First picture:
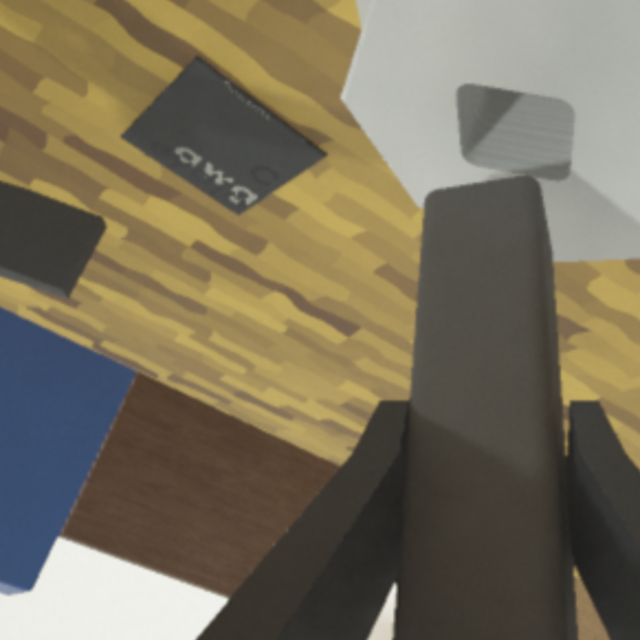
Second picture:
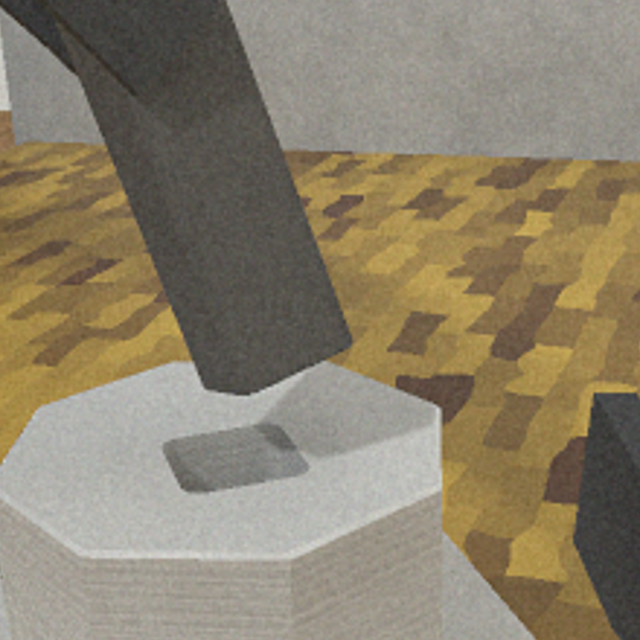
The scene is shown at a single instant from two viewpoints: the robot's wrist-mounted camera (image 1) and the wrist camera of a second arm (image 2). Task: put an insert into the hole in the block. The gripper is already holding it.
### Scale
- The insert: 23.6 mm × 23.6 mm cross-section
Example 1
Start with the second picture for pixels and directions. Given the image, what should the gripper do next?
Swing the insert's tail end 17° right and 11° closer to the camera, pivoting on its tip. Twist it 11° clockwise, as seen from its tail end. Shift the insert 9.2 mm left and 1.1 mm closer to the camera. Then guide it straight in.
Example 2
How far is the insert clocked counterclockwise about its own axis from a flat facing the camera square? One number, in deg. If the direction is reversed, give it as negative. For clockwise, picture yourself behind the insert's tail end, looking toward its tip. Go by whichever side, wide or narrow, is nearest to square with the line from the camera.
21
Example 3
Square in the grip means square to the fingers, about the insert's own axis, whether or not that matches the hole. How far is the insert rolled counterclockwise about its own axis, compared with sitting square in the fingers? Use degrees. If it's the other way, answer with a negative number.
11
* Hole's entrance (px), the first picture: (515, 134)
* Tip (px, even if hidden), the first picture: (490, 227)
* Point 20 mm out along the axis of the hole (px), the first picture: (490, 212)
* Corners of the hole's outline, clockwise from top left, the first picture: (454, 80), (576, 101), (569, 183), (461, 163)
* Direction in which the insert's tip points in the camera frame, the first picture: [0.00, -0.78, 0.63]
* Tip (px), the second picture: (278, 368)
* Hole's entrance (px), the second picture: (233, 456)
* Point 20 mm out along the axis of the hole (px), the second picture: (226, 357)
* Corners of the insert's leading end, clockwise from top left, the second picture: (203, 389), (304, 342), (357, 344), (248, 397)
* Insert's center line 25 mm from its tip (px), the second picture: (228, 239)
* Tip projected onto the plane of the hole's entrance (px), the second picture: (282, 451)
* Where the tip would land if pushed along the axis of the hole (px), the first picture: (509, 164)
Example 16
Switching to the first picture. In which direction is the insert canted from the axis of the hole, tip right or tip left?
Left
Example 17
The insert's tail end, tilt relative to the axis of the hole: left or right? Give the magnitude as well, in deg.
11° right
